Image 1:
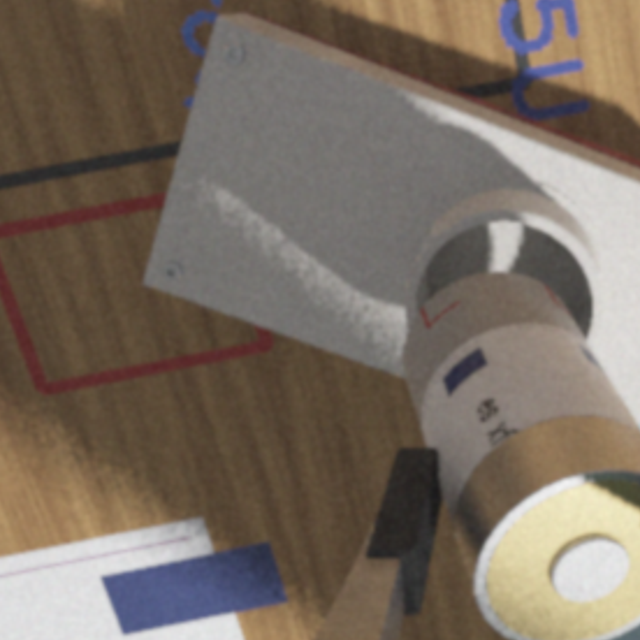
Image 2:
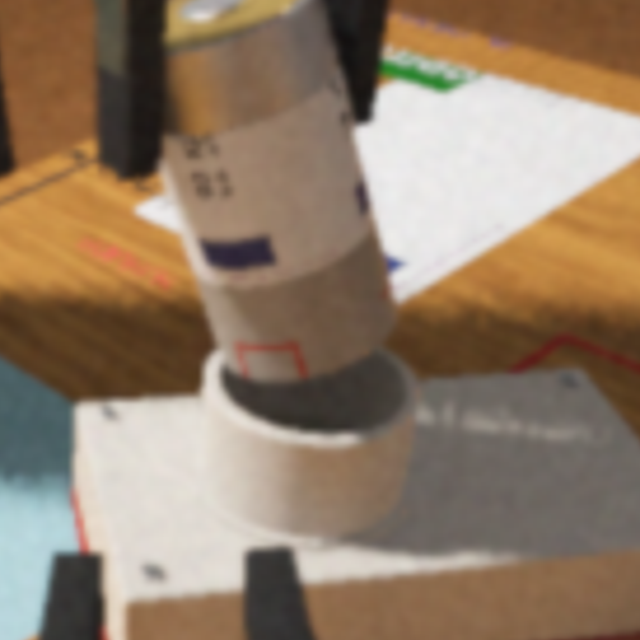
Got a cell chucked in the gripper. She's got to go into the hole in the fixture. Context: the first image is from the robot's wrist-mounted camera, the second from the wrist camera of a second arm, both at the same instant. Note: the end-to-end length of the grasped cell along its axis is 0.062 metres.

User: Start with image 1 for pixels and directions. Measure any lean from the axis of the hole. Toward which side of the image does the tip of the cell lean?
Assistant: Left
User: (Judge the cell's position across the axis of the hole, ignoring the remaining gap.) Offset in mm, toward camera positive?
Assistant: -6 mm
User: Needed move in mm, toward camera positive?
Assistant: 6 mm
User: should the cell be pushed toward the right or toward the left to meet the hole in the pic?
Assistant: toward the right
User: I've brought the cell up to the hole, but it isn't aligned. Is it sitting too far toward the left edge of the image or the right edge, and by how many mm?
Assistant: The left edge, 2 mm
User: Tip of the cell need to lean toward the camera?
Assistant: No
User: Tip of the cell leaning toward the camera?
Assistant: Yes
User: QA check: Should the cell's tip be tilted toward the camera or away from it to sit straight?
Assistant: The tip should be tilted 10° away from the camera.
